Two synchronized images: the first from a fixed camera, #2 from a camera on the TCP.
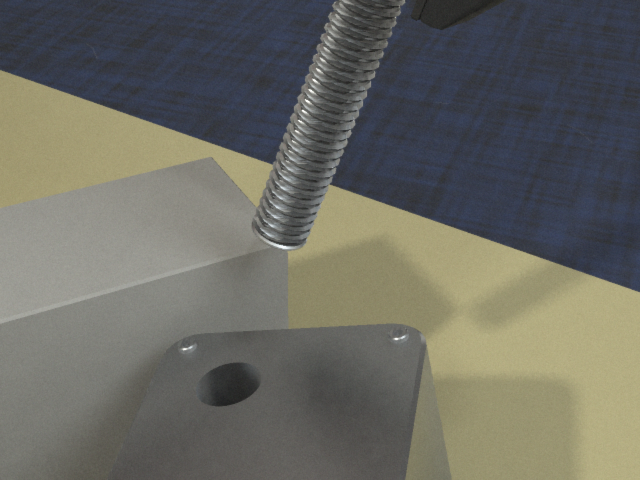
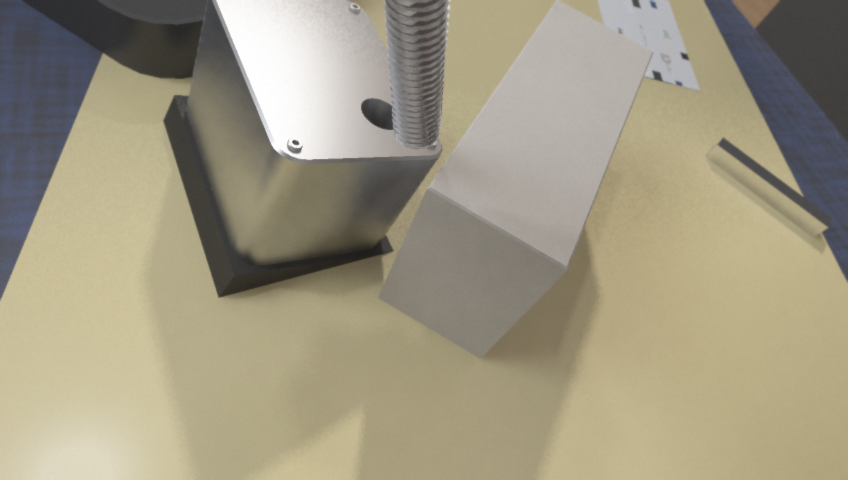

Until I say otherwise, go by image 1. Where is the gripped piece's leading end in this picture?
(278, 234)
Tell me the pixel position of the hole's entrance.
(228, 383)
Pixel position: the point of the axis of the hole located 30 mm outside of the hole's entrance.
(189, 256)
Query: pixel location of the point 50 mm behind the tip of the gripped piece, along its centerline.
(365, 11)
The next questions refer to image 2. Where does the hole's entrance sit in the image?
(381, 113)
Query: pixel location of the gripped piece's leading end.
(416, 130)
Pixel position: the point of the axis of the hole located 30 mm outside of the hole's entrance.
(426, 30)
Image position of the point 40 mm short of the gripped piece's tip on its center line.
(416, 8)
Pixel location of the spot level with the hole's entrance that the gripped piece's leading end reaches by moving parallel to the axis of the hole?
(387, 177)
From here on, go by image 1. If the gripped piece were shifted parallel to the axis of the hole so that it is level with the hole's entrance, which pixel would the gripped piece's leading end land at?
(296, 307)
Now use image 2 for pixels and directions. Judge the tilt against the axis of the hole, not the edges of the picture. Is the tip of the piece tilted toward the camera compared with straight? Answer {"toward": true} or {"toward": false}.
{"toward": false}
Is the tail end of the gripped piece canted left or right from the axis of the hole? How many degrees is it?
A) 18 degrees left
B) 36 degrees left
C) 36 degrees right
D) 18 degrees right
A
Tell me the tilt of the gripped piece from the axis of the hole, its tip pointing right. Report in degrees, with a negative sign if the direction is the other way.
+18
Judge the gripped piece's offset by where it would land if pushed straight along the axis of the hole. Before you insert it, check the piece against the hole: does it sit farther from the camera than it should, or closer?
Closer
